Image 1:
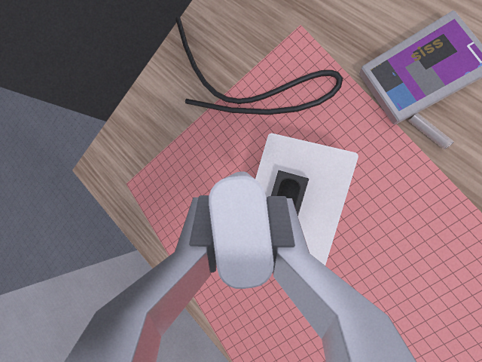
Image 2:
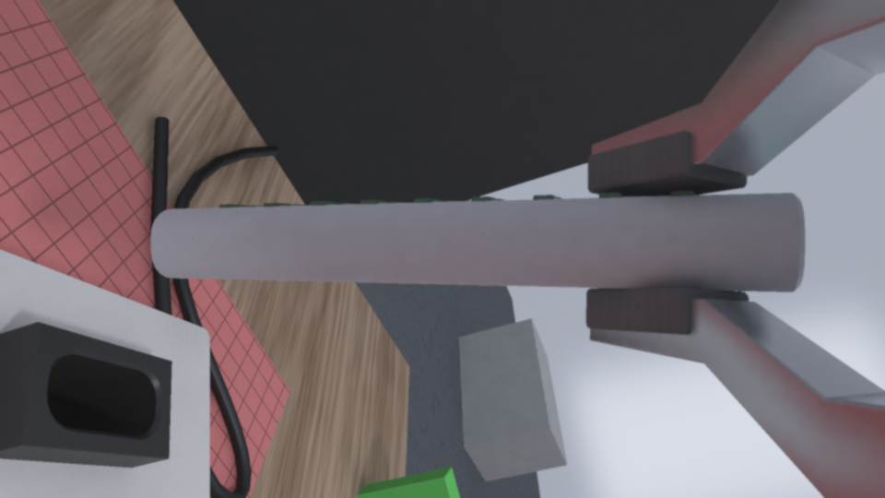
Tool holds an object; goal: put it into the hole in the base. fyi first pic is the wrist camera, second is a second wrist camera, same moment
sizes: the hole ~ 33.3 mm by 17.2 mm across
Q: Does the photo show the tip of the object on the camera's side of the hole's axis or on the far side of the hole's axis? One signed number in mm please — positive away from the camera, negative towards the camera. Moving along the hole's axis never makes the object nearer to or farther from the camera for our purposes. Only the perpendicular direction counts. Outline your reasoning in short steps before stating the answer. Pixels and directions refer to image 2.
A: Leading end at x=198, y=242, hole at x=110, y=395
Gap along the axis ≈ 28.4 mm
Pushed straight in, it lands at x=107, y=273
Its miss has a component of 33.7 px away from the camera
Scale that way ≈ 3.01 px/mm
Offset = 33.7 / 3.01 = 11.2 mm
Answer: 11.2

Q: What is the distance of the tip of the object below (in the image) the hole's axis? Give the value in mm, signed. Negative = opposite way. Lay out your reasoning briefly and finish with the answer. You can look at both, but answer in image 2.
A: Leading end at x=198, y=242, hole at x=110, y=395
Gap along the axis ≈ 28.4 mm
Pushed straight in, it lands at x=107, y=273
Its miss has a component of 118.4 px up in the image
Scale that way ≈ 3.93 px/mm
Offset = 118.4 / 3.93 = 30.1 mm
Answer: -30.1

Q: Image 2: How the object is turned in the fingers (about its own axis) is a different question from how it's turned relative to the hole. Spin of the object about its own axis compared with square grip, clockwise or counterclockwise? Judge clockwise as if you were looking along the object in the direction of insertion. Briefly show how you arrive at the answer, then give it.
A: Across its leading end, its midline runs from x=198, y=213 to x=199, y=272
Square in the fingers, that would run from x=201, y=213 to x=196, y=272
So it's rolled about 7° counterclockwise
Answer: Counterclockwise

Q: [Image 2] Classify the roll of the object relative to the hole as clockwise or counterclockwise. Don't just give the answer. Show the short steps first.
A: Across its leading end, its midline runs from x=198, y=213 to x=199, y=272
Matched to the hole, that would run from x=206, y=216 to x=190, y=270
So it's rolled about 23° counterclockwise
Answer: Counterclockwise

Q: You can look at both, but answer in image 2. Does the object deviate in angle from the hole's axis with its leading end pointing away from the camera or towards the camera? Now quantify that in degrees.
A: Away, 8 degrees

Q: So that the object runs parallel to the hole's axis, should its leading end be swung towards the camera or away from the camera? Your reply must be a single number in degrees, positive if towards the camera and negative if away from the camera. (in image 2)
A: 8

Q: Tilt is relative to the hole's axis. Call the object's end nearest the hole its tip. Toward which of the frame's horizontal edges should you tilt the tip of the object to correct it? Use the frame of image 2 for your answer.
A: Toward the bottom edge
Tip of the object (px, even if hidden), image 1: x=242, y=191
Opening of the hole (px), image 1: x=286, y=197
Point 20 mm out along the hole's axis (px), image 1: x=283, y=198
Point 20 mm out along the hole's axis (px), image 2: x=178, y=377
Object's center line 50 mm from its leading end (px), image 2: x=378, y=242
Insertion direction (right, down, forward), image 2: [-0.93, 0.28, 0.22]
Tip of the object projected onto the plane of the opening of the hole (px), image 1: x=251, y=191
